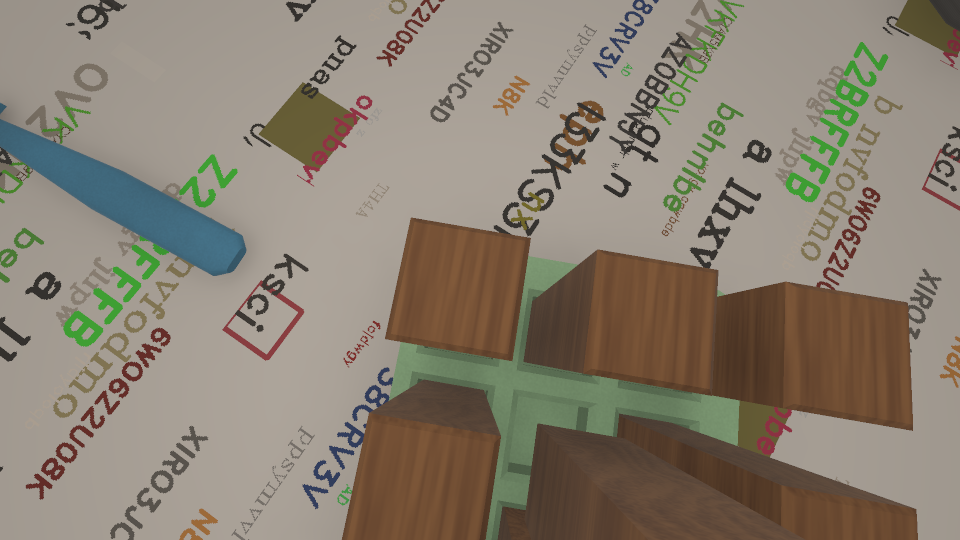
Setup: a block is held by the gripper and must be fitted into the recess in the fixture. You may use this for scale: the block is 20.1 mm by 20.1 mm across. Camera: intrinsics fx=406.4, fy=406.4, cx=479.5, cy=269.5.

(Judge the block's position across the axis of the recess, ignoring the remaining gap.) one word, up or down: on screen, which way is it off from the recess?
down
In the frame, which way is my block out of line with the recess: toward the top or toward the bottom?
bottom
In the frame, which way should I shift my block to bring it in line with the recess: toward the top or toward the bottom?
top
